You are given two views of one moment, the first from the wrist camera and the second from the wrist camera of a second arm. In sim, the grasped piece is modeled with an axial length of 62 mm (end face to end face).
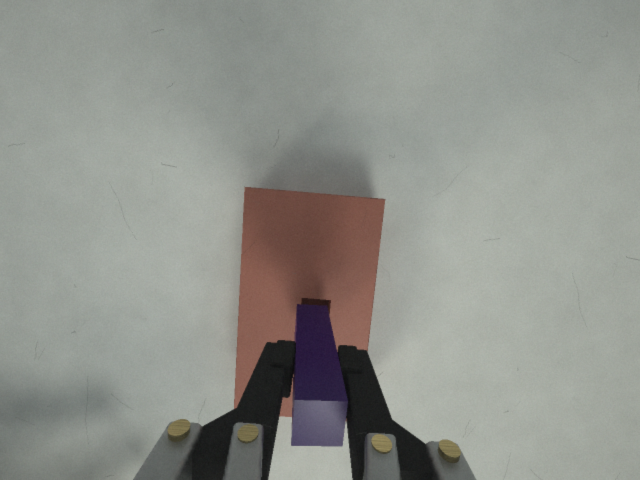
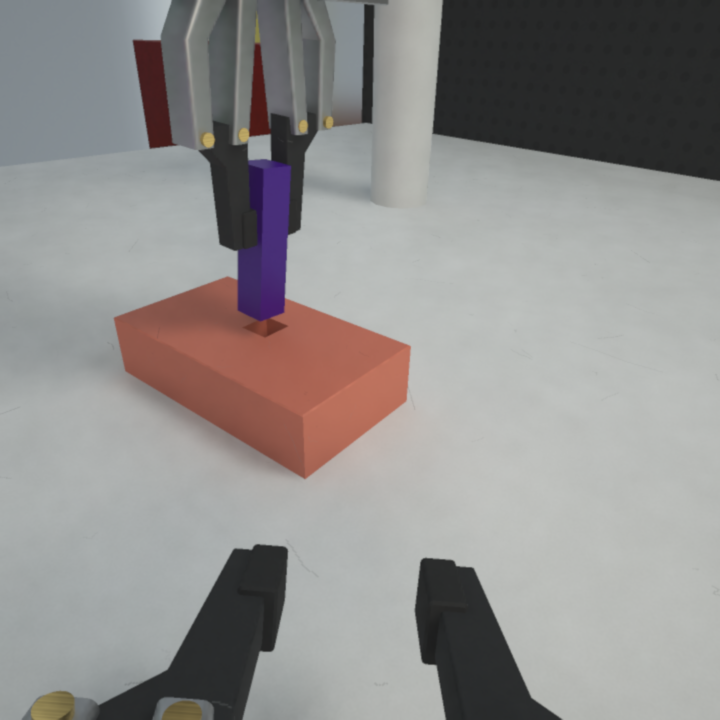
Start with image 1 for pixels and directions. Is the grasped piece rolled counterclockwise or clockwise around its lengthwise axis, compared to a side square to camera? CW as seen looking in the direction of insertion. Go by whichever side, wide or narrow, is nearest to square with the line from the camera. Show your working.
Across its leading end, its midline runs from (295, 318) to (325, 319)
Square to the camera, that would run from (295, 320) to (325, 317)
So it's rolled about 9° clockwise
=> Clockwise
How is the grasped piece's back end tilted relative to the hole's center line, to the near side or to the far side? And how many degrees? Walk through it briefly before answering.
If it were straight, the grasped piece would be seen about 23° from end-on
It's seen about 26° from end-on
Its back end leans 26 - 23 = 3° to the far side, so its leading end points to the near side
=> Far side, 3°
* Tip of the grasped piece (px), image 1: (310, 319)
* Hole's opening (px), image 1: (315, 312)
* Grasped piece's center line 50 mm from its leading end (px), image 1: (316, 393)
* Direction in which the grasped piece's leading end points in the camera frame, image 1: [-0.07, -0.20, 0.98]
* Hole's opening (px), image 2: (265, 326)
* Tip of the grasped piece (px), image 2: (261, 311)
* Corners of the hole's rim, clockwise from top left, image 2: (242, 327), (266, 316), (288, 326), (264, 337)
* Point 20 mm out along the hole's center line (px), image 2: (262, 284)
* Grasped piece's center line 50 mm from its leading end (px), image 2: (263, 194)
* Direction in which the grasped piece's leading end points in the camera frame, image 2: [-0.10, 0.87, 0.48]
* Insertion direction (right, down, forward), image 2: [-0.02, 0.86, 0.51]
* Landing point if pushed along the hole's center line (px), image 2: (262, 328)
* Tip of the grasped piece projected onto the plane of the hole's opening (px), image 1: (311, 312)
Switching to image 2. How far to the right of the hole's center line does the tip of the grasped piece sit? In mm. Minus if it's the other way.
-1.4
